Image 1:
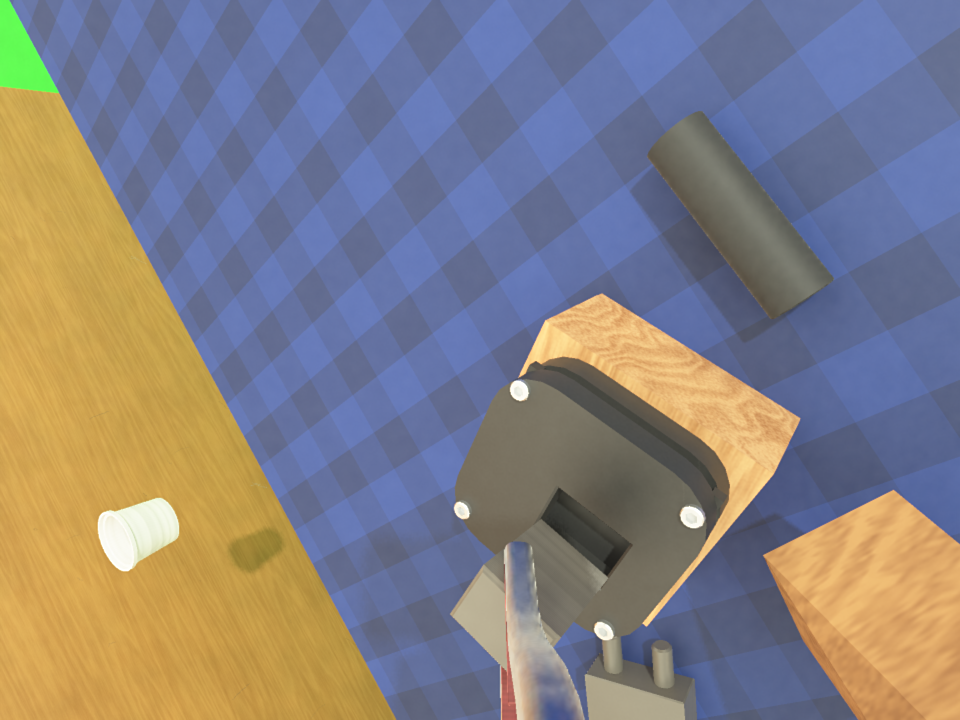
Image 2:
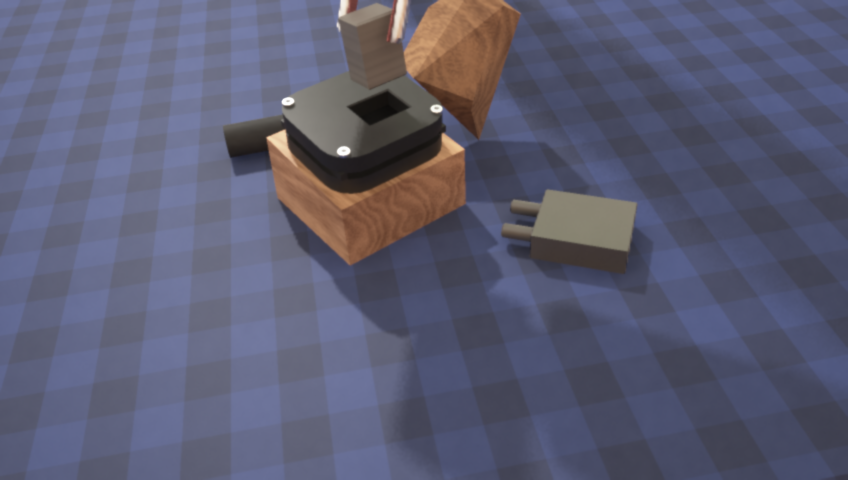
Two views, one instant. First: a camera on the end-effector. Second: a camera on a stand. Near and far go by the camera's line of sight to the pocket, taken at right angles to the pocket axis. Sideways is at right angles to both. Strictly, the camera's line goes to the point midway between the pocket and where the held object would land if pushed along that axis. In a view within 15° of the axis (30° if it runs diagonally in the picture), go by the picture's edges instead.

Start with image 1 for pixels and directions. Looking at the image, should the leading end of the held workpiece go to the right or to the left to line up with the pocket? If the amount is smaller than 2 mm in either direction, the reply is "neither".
neither

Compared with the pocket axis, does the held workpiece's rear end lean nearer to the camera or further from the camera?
nearer

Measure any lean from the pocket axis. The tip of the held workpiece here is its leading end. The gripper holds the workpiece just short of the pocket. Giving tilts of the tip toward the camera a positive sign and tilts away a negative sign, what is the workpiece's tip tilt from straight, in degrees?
-11.3°

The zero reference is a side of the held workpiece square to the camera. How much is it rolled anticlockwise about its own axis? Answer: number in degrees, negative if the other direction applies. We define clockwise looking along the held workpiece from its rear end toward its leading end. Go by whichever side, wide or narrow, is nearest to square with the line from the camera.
6.4

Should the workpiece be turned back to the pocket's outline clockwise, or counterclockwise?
counterclockwise

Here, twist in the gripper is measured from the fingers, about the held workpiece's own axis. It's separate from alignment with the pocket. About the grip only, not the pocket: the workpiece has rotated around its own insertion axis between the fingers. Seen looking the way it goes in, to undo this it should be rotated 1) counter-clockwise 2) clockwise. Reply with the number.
1

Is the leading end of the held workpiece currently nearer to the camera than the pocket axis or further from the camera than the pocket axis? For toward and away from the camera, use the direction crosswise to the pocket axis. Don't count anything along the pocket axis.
nearer

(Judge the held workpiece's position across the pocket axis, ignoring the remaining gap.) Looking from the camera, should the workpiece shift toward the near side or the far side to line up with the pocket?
Far side
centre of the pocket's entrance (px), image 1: (578, 538)
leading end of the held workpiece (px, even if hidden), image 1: (558, 568)
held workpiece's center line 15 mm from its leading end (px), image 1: (528, 599)
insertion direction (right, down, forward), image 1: [0.56, -0.29, 0.78]
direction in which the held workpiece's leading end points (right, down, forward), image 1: [0.50, -0.12, 0.86]
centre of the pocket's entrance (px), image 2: (379, 106)
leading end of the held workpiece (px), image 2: (379, 78)
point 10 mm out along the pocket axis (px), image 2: (378, 85)
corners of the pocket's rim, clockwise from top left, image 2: (348, 106), (387, 89), (410, 106), (370, 124)
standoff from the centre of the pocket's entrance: 12.5 mm
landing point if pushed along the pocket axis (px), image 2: (380, 104)
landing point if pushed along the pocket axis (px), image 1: (584, 539)
